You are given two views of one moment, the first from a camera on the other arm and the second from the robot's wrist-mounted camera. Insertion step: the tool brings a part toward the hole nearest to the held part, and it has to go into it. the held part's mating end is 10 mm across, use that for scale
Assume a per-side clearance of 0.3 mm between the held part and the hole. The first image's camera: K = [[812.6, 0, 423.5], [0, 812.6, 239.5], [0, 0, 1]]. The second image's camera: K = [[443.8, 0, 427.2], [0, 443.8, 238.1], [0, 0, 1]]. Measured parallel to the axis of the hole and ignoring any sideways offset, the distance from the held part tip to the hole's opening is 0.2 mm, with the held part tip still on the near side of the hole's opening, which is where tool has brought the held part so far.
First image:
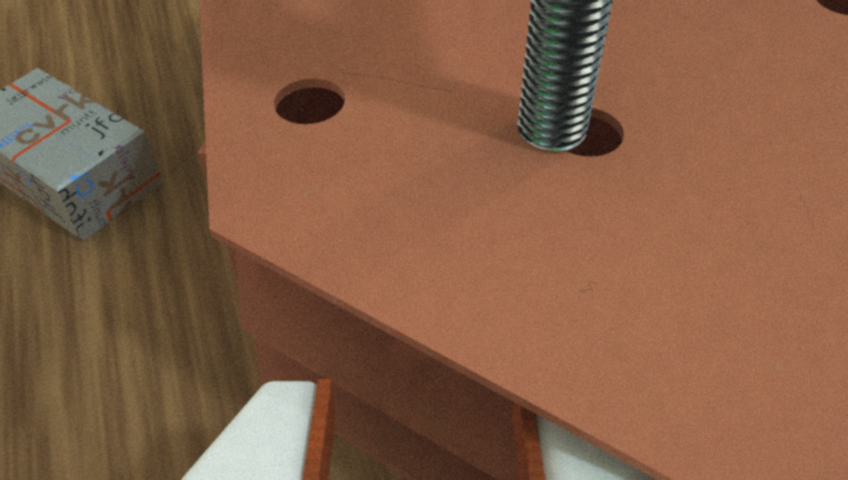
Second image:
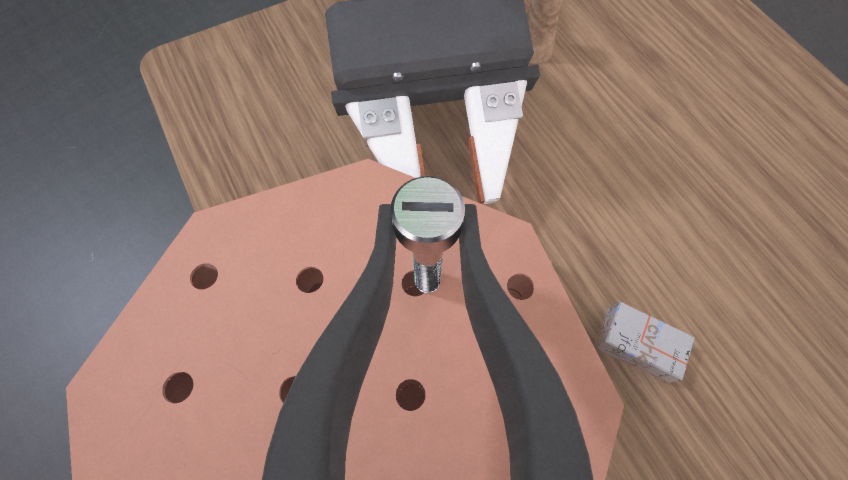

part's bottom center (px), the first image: [551, 130]
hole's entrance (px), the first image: [586, 131]
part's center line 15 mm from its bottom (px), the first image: [565, 40]
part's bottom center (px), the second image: [427, 281]
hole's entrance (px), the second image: [415, 283]
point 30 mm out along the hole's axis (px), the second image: [414, 255]
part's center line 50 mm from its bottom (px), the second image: [427, 228]
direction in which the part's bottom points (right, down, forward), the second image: [0.00, 0.39, 0.92]
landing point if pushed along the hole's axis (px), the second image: [427, 281]
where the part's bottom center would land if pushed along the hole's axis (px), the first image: [551, 131]
